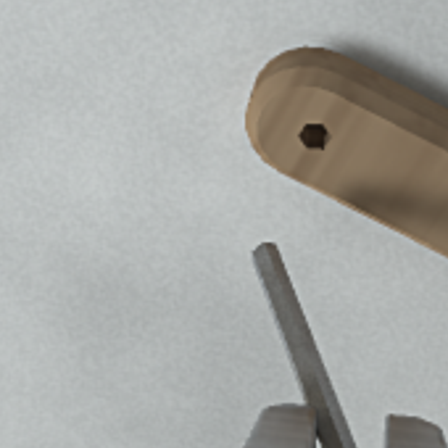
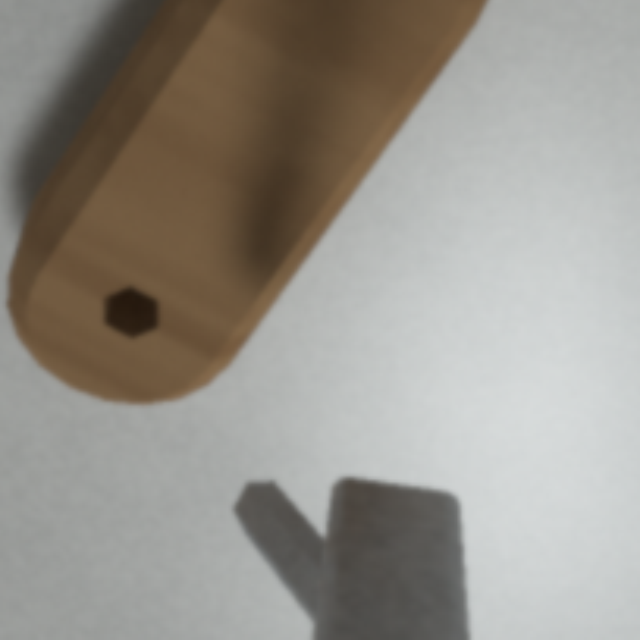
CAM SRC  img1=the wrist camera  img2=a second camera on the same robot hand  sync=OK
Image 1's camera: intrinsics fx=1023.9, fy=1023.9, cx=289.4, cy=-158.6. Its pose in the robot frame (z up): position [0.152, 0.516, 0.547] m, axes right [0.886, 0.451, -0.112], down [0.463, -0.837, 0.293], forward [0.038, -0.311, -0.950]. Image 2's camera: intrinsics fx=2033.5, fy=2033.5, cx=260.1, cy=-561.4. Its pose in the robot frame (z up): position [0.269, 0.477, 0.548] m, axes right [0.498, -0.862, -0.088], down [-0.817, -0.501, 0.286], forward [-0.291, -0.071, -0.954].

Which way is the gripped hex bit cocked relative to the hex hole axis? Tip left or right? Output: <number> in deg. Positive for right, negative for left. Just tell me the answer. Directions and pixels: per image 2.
-16

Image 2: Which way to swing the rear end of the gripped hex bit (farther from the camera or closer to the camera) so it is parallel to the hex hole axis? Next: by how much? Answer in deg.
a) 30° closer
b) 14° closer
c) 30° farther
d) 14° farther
c

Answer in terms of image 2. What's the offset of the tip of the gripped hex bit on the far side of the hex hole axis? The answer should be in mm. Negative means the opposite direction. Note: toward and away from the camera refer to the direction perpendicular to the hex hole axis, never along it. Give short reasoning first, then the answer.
Image 2: tip at [258, 506], hex hole at [131, 312]
Image 1: tip at [263, 249], hex hole at [314, 136]
Let g be the gap along the axis, d the offset away from image 2's camera, and s the offset to the right in image 2
s ≈ 10.2 mm
In image 2 it looks 9.3 mm out along the axis: 0.65 g + 0.76 d - 0.04 s = 9.3
In image 1 it looks -4.1 mm across the axis (right is positive): -1.0 d + 0.04 s = -4.1
Solving: g = 9.7 mm, d = 4.5 mm
Answer: 4.5
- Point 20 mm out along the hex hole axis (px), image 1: [298, 241]
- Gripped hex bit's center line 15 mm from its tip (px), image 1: [308, 367]
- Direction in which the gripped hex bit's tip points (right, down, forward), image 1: [-0.35, -0.57, 0.74]
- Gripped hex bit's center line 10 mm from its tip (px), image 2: [305, 563]
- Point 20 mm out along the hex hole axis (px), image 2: [80, 553]
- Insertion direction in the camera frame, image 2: [0.09, -0.29, 0.95]
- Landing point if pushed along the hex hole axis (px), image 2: [271, 393]
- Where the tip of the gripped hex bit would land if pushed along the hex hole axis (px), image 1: [273, 199]
